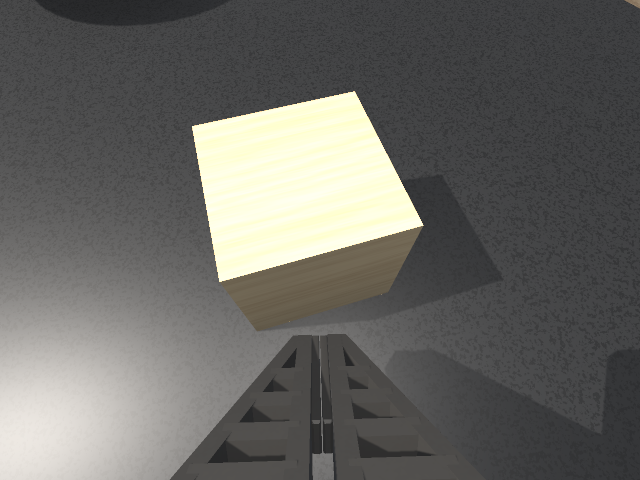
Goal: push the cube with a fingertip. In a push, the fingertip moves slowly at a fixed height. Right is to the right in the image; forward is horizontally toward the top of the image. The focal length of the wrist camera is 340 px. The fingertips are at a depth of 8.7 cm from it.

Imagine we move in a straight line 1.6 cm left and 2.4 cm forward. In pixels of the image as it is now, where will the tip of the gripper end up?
(264, 261)

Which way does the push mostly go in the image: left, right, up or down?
up

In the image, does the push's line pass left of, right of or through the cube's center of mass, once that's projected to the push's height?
Left of it

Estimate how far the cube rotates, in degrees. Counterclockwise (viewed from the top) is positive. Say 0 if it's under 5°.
-16

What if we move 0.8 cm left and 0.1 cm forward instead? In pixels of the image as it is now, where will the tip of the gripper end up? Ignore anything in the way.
(289, 343)

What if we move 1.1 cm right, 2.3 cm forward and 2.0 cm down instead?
(352, 287)
